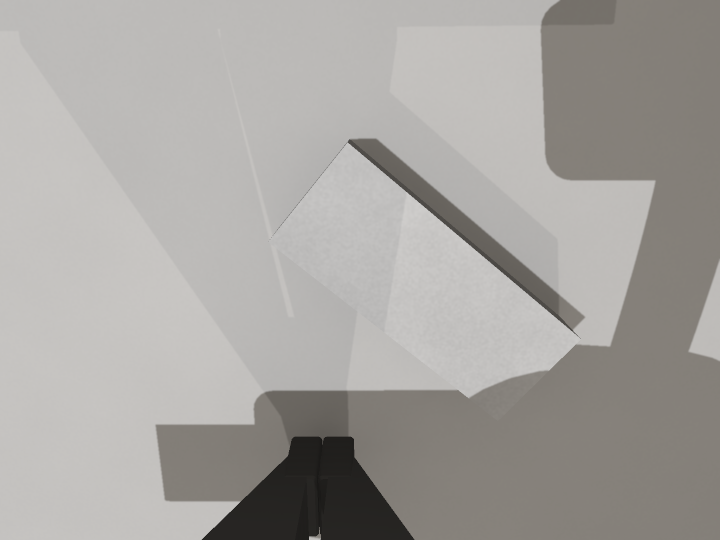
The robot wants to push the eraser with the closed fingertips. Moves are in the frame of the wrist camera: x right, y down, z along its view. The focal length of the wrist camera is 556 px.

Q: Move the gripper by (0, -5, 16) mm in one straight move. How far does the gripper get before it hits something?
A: About 7 mm

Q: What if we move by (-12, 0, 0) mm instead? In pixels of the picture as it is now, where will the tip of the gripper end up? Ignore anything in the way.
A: (271, 463)

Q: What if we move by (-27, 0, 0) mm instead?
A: (204, 463)
